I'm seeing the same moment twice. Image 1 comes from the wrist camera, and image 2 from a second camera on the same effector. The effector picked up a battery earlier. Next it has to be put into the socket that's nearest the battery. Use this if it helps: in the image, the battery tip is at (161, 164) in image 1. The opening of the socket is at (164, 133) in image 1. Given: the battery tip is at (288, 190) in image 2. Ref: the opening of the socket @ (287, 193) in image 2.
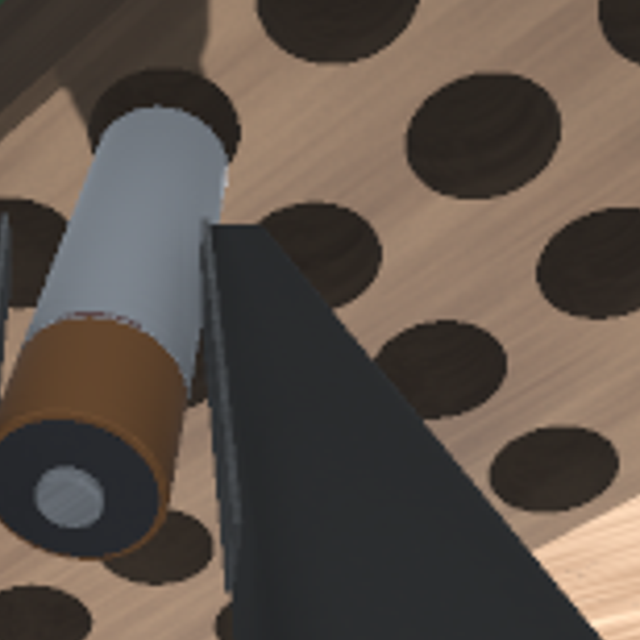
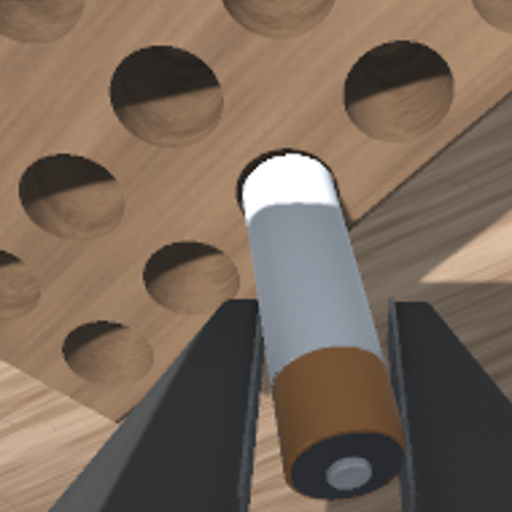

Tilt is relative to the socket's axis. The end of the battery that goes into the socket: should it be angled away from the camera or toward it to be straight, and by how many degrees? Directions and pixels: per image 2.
Away from the camera, 6°

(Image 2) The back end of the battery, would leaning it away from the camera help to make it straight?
No

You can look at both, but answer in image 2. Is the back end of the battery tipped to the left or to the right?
right

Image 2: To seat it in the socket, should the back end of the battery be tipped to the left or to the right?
left
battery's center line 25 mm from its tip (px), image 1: (125, 295)
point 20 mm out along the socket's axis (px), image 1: (164, 248)
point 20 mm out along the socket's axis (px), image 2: (286, 270)
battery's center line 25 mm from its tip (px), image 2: (313, 305)
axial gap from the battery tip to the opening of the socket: 3 mm
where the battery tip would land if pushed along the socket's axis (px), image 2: (288, 181)
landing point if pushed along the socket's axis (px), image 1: (161, 150)

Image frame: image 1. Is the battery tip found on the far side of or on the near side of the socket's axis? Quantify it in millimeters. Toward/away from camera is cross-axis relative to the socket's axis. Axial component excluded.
2 mm to the far side

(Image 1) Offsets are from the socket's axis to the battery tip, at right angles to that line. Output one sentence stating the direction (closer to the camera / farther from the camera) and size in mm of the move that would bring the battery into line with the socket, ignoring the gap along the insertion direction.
Move it 2 mm closer to the camera.

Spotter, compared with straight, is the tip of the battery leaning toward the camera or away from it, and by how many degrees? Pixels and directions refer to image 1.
Away from the camera, 6°

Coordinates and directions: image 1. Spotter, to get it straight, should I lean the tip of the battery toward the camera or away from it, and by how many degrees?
Toward the camera, 6°
